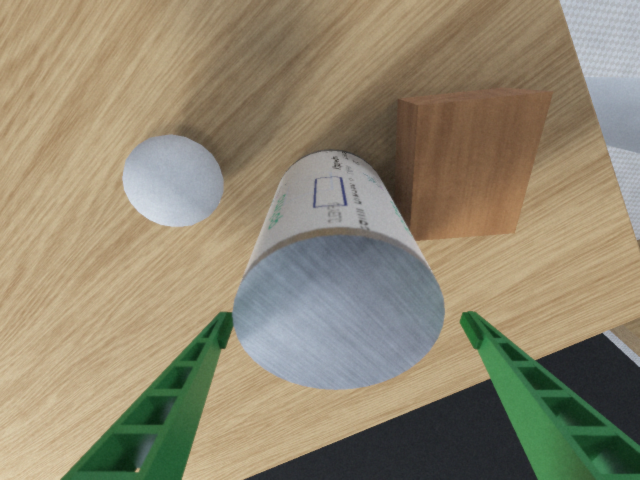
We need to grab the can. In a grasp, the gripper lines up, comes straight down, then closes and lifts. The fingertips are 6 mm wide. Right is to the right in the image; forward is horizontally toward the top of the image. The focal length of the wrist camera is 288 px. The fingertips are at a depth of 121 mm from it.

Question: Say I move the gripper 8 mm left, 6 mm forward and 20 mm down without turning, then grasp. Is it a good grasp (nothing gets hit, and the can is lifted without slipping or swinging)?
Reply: Yes.

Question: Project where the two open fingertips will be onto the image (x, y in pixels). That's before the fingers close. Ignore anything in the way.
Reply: (225, 276) and (427, 276)

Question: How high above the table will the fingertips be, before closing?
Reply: 74 mm
